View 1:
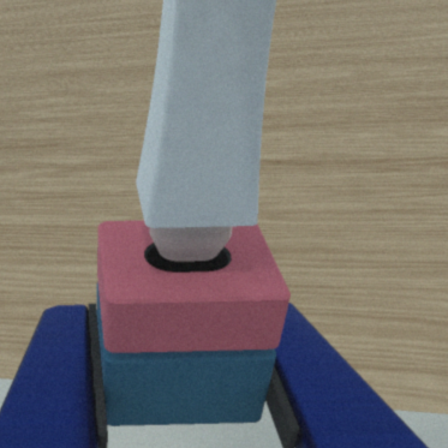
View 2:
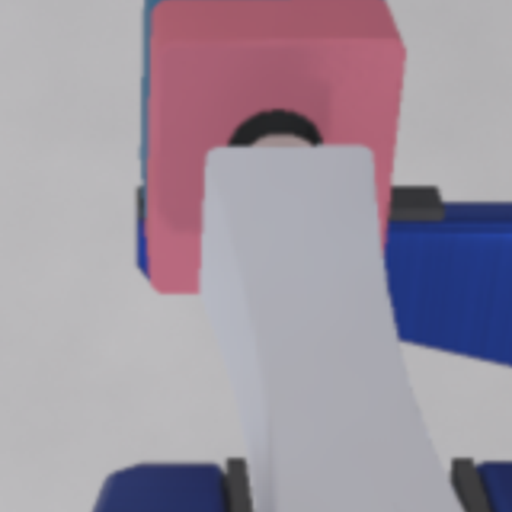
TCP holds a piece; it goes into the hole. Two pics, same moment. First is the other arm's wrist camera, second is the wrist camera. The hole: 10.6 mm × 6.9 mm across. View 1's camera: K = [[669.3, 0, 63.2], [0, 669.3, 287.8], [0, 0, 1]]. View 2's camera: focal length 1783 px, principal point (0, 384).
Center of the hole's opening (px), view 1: (187, 255)
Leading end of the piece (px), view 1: (188, 250)
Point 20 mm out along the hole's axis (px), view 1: (204, 107)
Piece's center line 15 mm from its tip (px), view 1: (200, 142)
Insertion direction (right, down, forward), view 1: [0.02, 0.80, 0.60]
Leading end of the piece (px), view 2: (274, 179)
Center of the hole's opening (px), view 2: (273, 174)
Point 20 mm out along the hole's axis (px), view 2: (302, 311)
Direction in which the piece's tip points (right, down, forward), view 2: [0.03, -0.57, 0.82]
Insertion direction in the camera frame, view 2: [0.03, -0.57, 0.82]
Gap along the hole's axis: 0.8 mm
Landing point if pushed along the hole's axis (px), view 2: (273, 174)
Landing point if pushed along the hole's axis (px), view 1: (187, 255)

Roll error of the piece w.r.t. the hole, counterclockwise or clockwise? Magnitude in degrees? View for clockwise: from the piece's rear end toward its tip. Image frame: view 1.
0 degrees

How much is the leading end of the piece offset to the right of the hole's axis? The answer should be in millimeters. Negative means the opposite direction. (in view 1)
0.0
